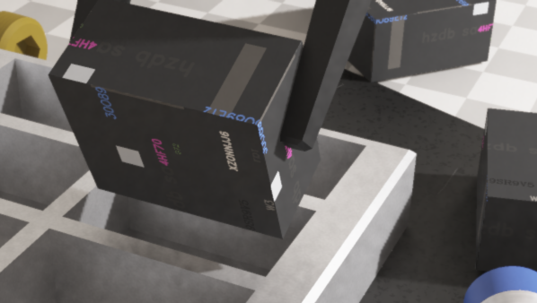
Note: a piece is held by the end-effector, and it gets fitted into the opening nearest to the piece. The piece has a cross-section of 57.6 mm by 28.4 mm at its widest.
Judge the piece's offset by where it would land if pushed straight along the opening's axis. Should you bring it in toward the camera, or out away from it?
Out away from it
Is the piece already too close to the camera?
Yes
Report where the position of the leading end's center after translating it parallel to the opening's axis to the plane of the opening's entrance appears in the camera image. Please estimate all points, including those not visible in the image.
x=209, y=215
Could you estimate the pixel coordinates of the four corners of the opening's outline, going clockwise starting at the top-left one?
x=62, y=216, x=125, y=159, x=316, y=210, x=265, y=276
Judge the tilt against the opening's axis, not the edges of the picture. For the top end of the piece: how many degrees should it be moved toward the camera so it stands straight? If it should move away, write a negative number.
-20.0°
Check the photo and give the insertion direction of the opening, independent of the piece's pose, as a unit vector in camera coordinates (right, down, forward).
[-0.04, 0.82, 0.56]
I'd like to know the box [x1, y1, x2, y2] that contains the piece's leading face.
[97, 115, 320, 239]
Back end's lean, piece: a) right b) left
b
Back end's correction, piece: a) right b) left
a
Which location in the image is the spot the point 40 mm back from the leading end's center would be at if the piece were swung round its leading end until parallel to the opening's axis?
x=207, y=46
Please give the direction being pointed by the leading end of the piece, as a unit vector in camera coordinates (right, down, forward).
[0.11, 0.57, 0.81]
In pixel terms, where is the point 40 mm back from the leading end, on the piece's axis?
x=181, y=80
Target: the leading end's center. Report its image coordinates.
x=208, y=174
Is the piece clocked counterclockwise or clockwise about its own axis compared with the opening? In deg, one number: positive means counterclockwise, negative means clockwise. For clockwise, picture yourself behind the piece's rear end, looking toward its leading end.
0.8
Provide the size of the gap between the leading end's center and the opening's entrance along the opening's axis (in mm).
14 mm
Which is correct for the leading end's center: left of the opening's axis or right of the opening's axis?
right
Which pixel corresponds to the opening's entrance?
x=190, y=213
